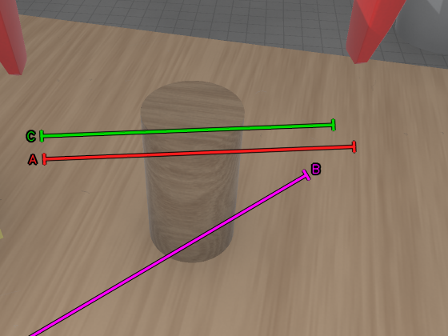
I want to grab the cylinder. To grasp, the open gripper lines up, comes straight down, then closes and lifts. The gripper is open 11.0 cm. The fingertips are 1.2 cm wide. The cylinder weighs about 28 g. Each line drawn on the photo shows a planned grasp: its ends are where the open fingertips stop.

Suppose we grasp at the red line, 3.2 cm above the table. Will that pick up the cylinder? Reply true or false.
true
